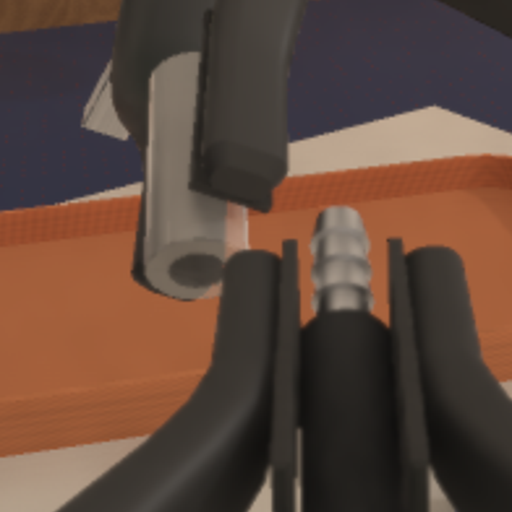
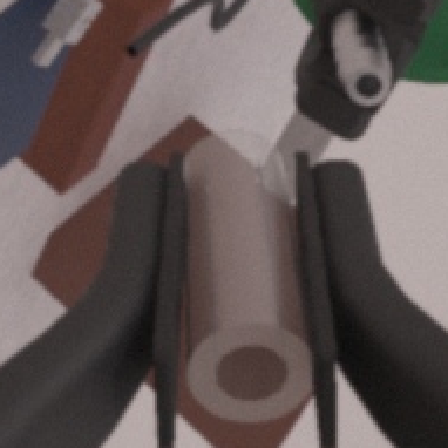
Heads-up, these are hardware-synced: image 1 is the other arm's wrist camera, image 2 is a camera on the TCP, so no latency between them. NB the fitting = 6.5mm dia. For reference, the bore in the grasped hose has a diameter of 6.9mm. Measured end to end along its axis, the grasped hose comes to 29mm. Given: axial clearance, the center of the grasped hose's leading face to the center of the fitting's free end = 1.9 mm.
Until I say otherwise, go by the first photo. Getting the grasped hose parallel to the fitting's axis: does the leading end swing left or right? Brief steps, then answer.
Leading end at (197,270)
20 mm back along its center line: (195,136)
If it were straight, that would be at (206,145)
The difference has a component of 10.5 px left
At about 7.67 px/mm, that's 10.5 / 7.67 = 1.4 mm
Its rear end leans asin(1.4 / 20) = 4° that way, so its leading end points right
Final answer: left

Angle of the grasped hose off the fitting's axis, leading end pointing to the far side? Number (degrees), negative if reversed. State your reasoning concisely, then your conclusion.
Leading end at (197,270)
20 mm back along its center line: (195,136)
If it were straight, that would be at (206,145)
The difference has a component of 9.3 px to the near side
At about 5.49 px/mm, that's 9.3 / 5.49 = 1.7 mm
Its rear end leans asin(1.7 / 20) = 5° that way, so its leading end points to the far side
Final answer: +5

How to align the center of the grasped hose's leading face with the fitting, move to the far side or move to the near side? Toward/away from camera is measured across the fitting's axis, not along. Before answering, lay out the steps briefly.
The first photo: leading end at (197,270), fitting at (338,221)
The second photo: leading end at (232,171), fitting at (368,85)
Let g be the gap along the axis, d the offset away from the first photo's camera, and s the offset to the right in the first photo
s ≈ -16.0 mm
In the first photo it looks -4.8 mm out along the axis: 0.76 g - 0.65 d - 0.05 s = -4.8
In the second photo it looks -18.4 mm across the axis (right is positive): -0.79 d + 0.62 s = -18.4
Solving: g = 1.8 mm, d = 10.7 mm
Final answer: near side

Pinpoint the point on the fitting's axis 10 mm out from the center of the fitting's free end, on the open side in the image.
(335,154)

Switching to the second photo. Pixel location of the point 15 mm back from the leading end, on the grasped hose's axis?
(241,262)

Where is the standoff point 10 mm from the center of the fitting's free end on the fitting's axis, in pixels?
(380,130)

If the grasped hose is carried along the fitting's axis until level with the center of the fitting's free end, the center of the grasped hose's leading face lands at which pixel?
(232,162)

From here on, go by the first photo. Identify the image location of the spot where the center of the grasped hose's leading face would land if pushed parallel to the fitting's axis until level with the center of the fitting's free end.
(196,284)
